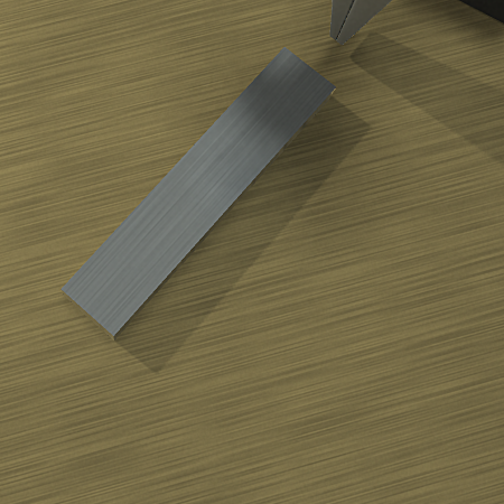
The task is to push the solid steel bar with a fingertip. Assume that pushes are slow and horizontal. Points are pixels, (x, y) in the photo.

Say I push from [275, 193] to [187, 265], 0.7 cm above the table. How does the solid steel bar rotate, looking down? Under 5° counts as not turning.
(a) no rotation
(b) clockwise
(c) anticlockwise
a
